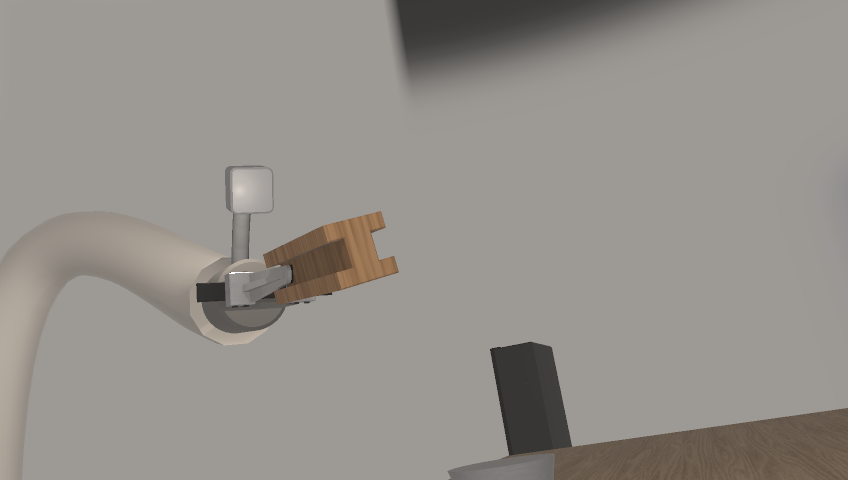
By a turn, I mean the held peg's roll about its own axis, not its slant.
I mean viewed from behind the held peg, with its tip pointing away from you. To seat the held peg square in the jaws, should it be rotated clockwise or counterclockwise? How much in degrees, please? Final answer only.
counterclockwise, 13°

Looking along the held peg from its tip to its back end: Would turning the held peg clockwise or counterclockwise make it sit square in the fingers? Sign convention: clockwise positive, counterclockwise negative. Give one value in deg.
+13

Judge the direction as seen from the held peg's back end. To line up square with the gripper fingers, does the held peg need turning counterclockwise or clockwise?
counterclockwise

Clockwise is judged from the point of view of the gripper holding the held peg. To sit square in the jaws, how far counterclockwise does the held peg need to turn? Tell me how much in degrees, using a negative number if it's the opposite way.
+13
